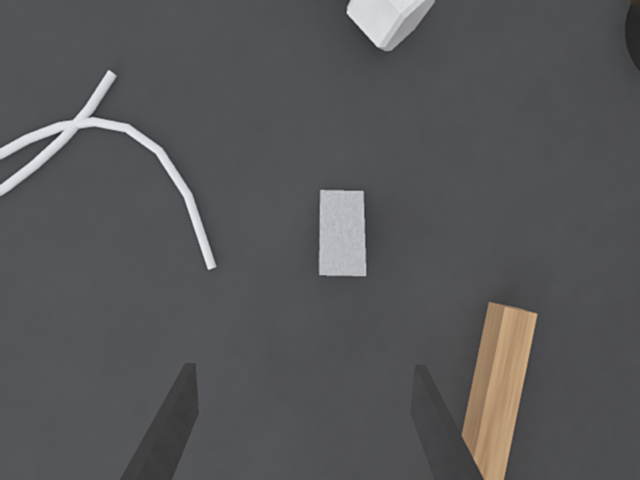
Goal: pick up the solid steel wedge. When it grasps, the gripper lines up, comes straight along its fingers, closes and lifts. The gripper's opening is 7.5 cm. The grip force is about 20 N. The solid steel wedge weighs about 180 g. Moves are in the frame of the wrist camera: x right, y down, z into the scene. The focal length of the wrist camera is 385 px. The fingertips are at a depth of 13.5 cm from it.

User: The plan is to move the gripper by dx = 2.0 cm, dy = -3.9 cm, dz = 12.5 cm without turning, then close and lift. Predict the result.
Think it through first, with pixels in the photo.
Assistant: Open fingertips: (286, 257) and (397, 259)
Their height above the table: 1.0 cm
Way in: clear.
The fingers overlap it by 1.6 cm from their tips.
Width at the pads: 2.9 cm
Once gripped, the pads press on it head-on.
Weight: about 180 g
Center of mass: (341, 242)
The pads can hold that.
Answer: It's held firmly, and lifts cleanly.
